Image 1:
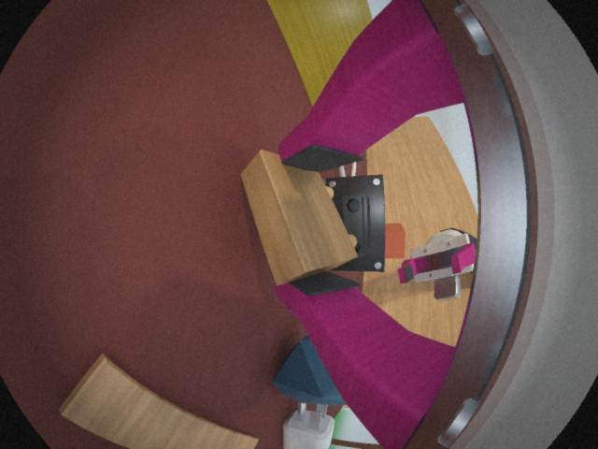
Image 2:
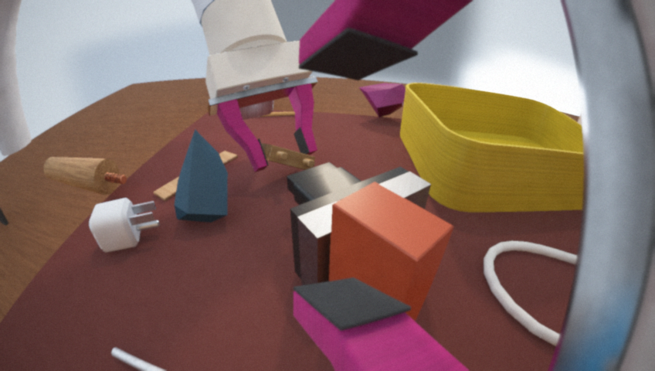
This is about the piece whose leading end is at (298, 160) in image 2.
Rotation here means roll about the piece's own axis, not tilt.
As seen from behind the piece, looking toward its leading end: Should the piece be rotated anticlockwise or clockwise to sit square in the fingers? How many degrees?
Clockwise, 30°

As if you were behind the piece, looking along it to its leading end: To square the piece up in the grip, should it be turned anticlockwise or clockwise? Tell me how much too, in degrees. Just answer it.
Clockwise, 30°

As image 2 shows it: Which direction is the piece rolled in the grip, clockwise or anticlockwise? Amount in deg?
Clockwise, 30°

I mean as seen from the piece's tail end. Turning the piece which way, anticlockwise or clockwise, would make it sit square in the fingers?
Clockwise
